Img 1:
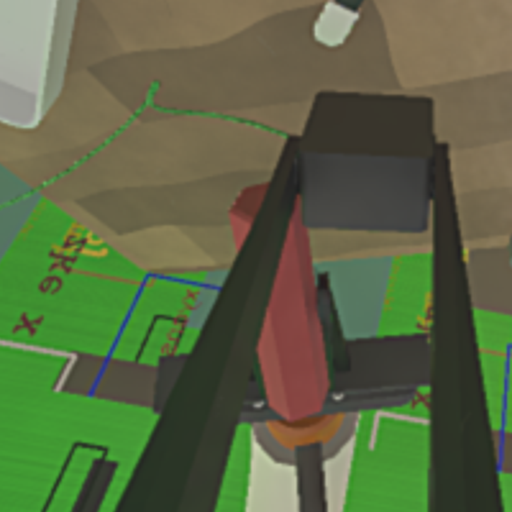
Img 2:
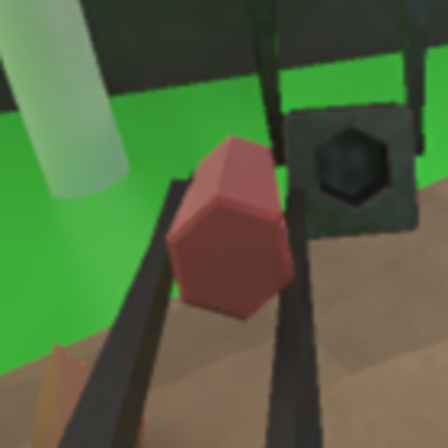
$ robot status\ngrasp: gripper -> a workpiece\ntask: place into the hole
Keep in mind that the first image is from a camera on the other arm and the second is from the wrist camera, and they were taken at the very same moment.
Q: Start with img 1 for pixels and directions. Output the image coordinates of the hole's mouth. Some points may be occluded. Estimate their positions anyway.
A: x=371, y=198
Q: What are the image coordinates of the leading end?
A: x=265, y=198
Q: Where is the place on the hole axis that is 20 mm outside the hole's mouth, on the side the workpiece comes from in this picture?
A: x=370, y=251
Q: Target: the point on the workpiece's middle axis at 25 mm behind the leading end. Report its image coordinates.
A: x=277, y=263
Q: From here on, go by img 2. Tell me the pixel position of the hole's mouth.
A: x=353, y=168
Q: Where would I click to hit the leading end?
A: x=239, y=173
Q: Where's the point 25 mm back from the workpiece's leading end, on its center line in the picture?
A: x=238, y=190
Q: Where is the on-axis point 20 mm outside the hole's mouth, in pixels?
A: x=358, y=179
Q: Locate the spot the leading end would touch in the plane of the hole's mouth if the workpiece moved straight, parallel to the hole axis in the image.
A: x=240, y=173
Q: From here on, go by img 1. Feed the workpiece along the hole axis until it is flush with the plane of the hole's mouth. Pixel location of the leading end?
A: x=265, y=196
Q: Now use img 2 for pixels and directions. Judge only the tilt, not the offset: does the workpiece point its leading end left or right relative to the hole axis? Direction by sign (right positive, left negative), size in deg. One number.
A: -4
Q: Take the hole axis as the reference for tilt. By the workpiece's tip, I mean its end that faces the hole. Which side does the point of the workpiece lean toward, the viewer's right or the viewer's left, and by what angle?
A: The viewer's left, 4°
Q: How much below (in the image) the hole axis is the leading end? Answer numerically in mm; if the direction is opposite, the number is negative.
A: +0.9
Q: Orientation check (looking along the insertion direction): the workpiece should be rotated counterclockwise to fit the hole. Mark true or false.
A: False
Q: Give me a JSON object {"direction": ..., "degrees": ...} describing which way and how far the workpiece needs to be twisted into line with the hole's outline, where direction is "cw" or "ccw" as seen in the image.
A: {"direction": "cw", "degrees": 7}
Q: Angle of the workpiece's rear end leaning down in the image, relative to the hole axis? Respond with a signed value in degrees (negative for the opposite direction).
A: +1
